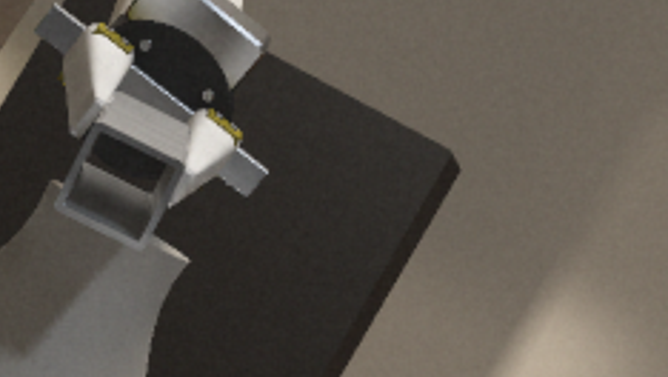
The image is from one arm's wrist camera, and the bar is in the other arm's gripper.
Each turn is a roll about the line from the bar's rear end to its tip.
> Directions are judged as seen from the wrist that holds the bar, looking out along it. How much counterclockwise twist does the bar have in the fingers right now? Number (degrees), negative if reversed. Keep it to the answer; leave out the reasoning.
-12
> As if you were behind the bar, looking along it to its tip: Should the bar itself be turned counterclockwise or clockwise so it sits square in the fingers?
Counterclockwise
